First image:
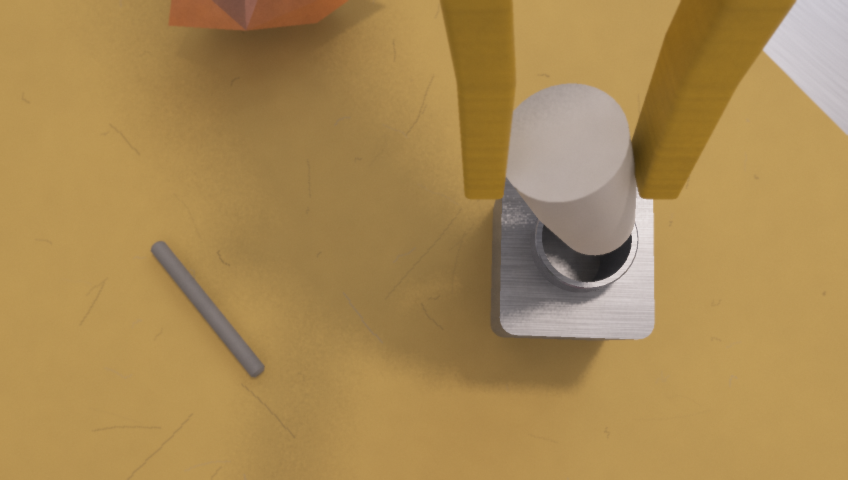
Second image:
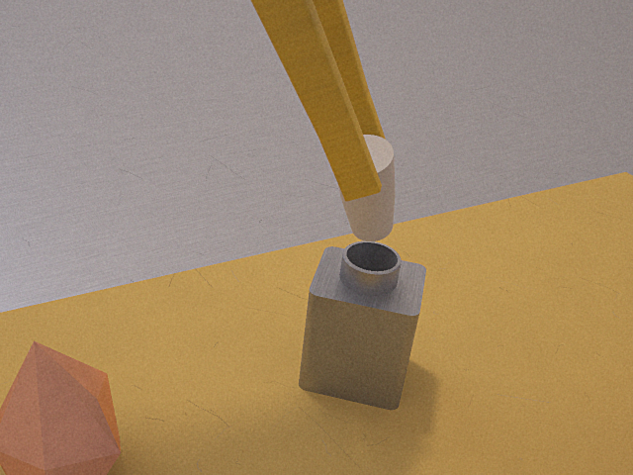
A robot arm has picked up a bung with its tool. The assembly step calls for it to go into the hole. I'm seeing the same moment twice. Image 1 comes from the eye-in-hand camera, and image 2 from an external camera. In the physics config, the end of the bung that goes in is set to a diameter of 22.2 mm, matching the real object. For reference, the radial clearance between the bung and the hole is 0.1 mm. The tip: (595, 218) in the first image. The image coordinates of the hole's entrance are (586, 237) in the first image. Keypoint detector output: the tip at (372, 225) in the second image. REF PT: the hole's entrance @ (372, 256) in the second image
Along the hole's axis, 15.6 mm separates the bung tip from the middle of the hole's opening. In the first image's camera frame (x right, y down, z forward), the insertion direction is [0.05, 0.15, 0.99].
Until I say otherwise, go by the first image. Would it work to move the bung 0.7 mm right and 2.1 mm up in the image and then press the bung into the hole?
No. That move goes the wrong way. Tilt the bung's rear end 18.4° right and 10.7° down in the image, pivoting on its tip. Shift the bung 0.7 mm right and 2.1 mm down in the image. Then guide it straight in.
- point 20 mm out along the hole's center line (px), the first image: (602, 224)
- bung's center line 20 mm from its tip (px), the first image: (580, 185)
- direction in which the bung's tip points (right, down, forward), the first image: [0.36, 0.32, 0.88]
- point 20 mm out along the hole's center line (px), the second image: (378, 217)
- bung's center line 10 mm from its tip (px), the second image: (370, 209)
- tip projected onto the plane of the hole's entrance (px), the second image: (367, 256)
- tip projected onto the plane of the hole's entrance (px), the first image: (583, 229)

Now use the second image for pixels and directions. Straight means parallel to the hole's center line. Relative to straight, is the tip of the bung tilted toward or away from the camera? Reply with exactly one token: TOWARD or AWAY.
AWAY

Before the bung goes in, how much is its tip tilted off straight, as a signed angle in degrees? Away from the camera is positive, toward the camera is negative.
+18.5°
